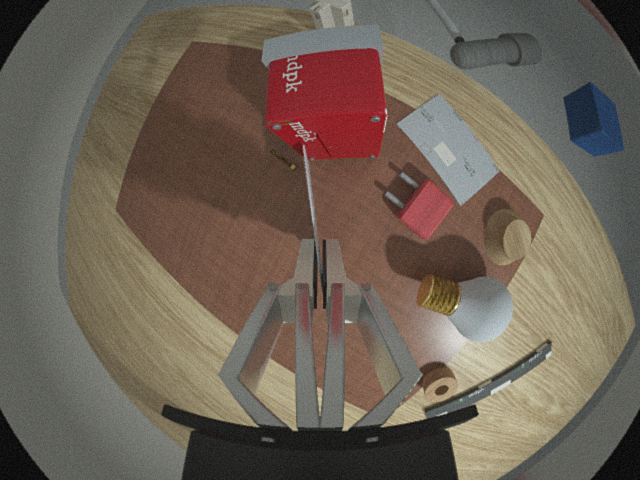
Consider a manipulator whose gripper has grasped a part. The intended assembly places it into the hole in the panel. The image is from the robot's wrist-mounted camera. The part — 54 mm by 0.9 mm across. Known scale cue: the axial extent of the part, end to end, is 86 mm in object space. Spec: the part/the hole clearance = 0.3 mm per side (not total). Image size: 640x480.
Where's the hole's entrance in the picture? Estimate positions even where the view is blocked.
(324, 147)
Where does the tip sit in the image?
(306, 155)
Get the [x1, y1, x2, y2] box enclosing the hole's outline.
[314, 133, 331, 156]
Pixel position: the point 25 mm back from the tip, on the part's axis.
(310, 191)
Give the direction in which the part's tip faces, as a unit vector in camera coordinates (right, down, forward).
[-0.13, -0.98, -0.13]
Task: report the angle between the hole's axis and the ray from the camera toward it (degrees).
73
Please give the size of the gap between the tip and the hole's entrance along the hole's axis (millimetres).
3.5
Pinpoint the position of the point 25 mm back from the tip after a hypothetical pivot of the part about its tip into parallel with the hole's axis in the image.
(306, 191)
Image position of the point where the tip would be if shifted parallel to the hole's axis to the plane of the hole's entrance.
(306, 151)
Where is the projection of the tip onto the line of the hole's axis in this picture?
(324, 152)
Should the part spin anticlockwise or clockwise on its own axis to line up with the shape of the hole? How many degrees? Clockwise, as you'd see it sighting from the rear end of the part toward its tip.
12° anticlockwise
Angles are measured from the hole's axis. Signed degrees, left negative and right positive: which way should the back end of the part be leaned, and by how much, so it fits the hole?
-6°
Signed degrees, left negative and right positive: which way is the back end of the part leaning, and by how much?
+6°
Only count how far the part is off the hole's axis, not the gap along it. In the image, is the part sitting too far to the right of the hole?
No
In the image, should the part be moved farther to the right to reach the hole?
Yes
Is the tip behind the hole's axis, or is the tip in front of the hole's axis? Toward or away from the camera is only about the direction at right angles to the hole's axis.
Behind
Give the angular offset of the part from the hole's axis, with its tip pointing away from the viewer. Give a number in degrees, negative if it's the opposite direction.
-1
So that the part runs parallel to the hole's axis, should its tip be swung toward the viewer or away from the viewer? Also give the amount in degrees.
1° away
